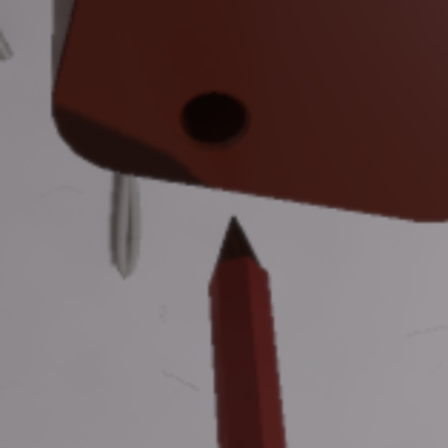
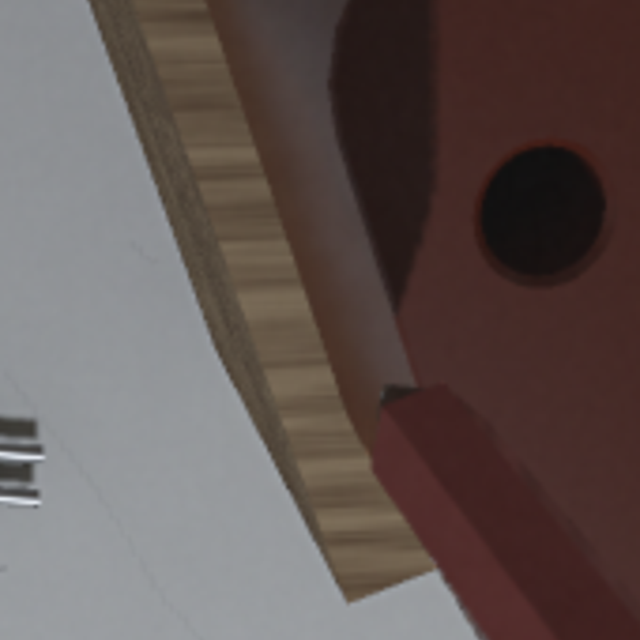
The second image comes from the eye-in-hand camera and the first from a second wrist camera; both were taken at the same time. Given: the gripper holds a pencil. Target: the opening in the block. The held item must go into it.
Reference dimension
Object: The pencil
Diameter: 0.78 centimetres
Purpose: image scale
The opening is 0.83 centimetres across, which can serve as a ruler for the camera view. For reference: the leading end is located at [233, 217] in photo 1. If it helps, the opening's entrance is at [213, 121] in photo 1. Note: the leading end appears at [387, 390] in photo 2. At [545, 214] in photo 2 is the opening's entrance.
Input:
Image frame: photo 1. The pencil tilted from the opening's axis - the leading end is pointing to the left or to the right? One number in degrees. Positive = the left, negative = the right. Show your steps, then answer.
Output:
Leading end at [233, 217]
30 mm back along its center line: [246, 384]
If it were straight, that would be at [254, 388]
The difference has a component of 7.0 px to the left
At about 8.55 px/mm, that's 7.0 / 8.55 = 0.8 mm
Its tail end leans asin(0.8 / 30) = 2° that way, so its leading end points to the right
=> -2
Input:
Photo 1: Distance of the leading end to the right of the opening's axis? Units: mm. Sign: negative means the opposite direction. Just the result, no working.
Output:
1.1
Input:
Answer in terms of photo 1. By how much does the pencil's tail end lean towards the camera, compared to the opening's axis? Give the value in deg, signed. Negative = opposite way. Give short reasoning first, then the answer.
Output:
Leading end at [233, 217]
30 mm back along its center line: [246, 384]
If it were straight, that would be at [254, 388]
The difference has a component of 5.0 px nearer to the camera
At about 5.58 px/mm, that's 5.0 / 5.58 = 0.9 mm
Its tail end leans asin(0.9 / 30) = 2° that way, so its leading end points further from the camera
=> 2
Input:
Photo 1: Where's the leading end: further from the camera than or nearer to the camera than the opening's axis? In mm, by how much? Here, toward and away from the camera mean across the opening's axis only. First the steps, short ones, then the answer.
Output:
Photo 1: leading end at [233, 217], opening at [213, 121]
Photo 2: leading end at [387, 390], opening at [545, 214]
Let g be the gap along the axis, d the offset away from photo 1's camera, and s the offset to the right in photo 1
s ≈ 1.1 mm
In photo 1 it looks 12.9 mm out along the axis: 0.62 g + 0.78 d = 12.9
In photo 2 it looks -14.7 mm across the axis (right is positive): -1.0 d - 0.08 s = -14.7
Solving: g = 2.4 mm, d = 14.6 mm
=> 14.6 mm further
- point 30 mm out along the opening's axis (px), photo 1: [232, 288]
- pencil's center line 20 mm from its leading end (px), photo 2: [460, 486]
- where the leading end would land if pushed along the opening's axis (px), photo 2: [380, 378]
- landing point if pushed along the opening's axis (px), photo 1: [232, 206]
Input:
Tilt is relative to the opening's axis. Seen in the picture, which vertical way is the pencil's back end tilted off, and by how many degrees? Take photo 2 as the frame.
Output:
Up, 2°
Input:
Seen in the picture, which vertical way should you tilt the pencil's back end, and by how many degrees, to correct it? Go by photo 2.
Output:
Down, 2°
